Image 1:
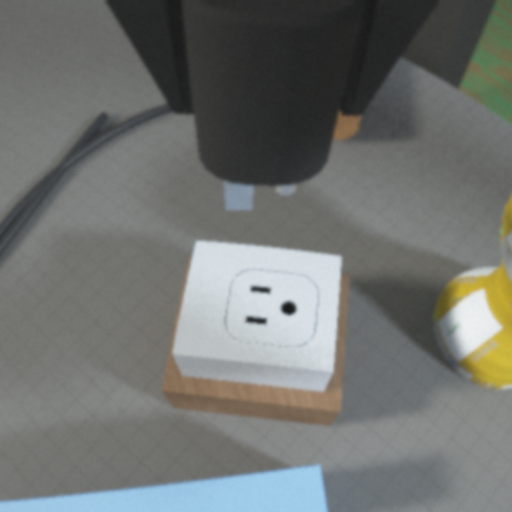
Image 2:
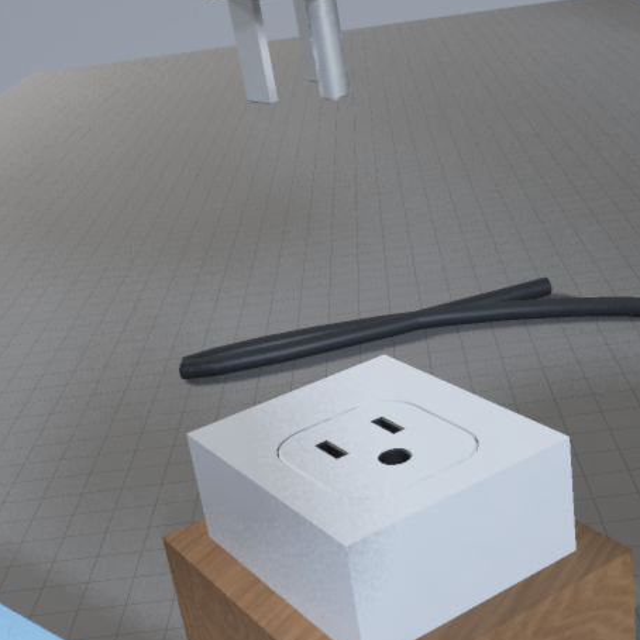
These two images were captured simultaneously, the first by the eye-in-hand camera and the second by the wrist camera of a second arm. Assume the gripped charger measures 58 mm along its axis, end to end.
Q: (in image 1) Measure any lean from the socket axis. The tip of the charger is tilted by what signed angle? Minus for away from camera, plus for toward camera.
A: -2.7°
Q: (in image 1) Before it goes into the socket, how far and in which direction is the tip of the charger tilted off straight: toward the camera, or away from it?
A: 2.7° away from the camera
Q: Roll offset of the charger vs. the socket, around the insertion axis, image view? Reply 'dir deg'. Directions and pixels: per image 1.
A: ccw 6.7
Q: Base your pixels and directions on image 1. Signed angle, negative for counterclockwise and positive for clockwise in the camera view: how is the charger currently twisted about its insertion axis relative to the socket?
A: -6.7°
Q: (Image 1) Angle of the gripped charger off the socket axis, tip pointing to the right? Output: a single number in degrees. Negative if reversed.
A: -1.1
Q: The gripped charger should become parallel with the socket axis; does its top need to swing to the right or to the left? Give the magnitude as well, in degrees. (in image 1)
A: 1.1° left
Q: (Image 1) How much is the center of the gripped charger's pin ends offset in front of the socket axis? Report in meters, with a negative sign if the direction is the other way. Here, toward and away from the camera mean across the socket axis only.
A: -0.0008
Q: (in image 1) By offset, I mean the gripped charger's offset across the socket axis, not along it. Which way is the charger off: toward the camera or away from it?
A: Away from the camera, 0.8 mm.
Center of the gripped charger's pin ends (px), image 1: [261, 188]
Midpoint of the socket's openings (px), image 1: [272, 306]
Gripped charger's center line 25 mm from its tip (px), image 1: [265, 115]
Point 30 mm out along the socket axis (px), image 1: [275, 261]
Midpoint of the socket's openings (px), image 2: [376, 445]
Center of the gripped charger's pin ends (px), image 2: [312, 94]
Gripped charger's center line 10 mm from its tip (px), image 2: [301, 31]
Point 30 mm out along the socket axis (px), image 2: [354, 291]
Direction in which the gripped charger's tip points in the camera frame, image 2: [0.15, 0.87, 0.46]
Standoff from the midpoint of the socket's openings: 0.0629 m
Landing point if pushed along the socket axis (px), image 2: [363, 437]
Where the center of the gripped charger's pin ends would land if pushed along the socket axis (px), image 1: [259, 303]
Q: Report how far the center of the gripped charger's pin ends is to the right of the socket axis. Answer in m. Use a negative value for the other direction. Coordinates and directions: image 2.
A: -0.0021
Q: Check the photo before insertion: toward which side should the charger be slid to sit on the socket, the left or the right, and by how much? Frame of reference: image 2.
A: The right, 2.1 mm
